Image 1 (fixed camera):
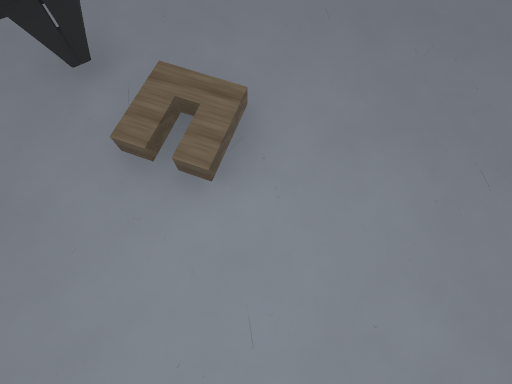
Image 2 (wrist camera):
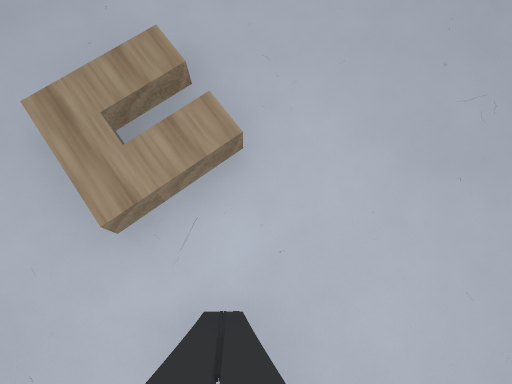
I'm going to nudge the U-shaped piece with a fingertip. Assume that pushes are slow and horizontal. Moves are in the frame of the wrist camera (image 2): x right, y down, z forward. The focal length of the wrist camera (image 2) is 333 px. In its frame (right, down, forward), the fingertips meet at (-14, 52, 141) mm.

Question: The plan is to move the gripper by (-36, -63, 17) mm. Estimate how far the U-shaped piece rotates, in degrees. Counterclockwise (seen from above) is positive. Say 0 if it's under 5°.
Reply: 0

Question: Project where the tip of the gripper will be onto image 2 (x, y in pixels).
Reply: (150, 168)

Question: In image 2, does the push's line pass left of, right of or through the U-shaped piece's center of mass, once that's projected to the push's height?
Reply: Through it
